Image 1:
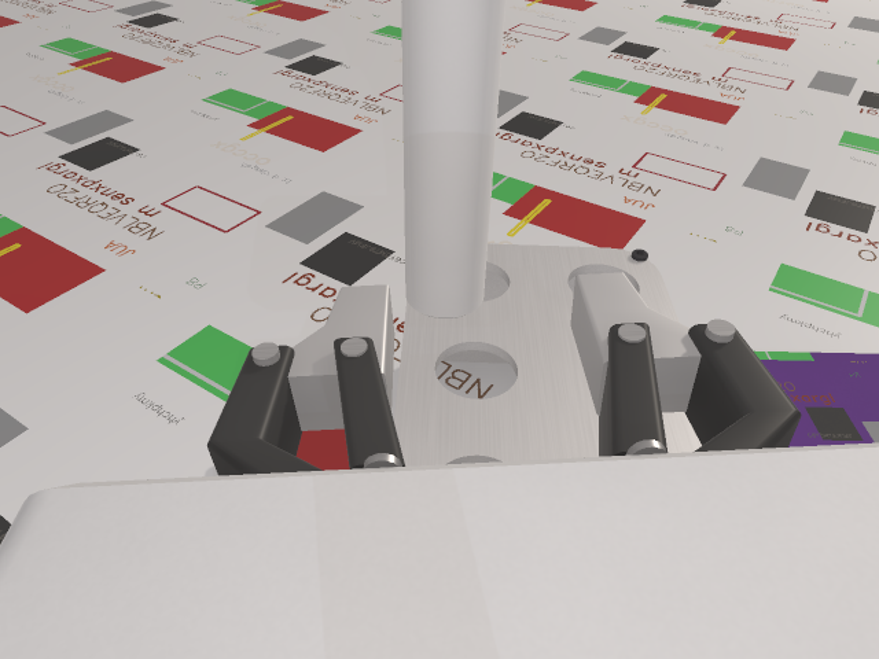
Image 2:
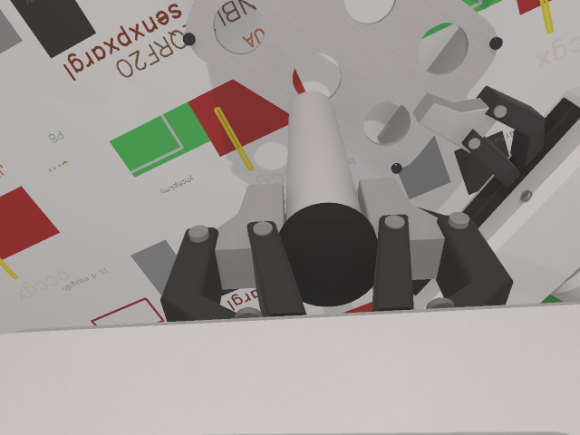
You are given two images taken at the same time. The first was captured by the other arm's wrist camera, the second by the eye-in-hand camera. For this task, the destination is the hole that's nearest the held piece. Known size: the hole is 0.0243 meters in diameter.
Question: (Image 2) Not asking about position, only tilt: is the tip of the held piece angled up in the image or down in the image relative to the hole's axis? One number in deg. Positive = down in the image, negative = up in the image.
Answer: +1

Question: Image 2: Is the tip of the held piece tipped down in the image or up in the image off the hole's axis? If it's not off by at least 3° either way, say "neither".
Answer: neither

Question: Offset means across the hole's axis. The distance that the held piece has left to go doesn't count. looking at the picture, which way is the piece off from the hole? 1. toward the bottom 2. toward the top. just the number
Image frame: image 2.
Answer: 1

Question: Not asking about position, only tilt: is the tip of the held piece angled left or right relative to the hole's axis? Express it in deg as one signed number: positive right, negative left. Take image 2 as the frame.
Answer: +2

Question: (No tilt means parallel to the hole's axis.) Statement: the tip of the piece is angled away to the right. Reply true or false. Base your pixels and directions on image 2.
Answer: true
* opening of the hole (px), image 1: (476, 369)
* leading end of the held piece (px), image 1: (444, 297)
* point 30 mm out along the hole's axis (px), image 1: (482, 286)
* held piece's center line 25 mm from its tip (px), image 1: (447, 213)
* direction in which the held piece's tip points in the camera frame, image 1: [-0.02, 0.78, 0.62]
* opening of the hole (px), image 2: (316, 78)
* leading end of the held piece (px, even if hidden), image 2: (311, 112)
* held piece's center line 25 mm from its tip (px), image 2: (313, 130)
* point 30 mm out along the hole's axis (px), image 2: (321, 94)
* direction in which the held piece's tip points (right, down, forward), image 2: [0.01, -0.47, 0.88]
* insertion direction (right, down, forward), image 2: [-0.02, -0.48, 0.87]
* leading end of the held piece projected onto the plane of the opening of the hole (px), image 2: (308, 96)
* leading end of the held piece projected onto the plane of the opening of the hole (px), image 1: (442, 371)
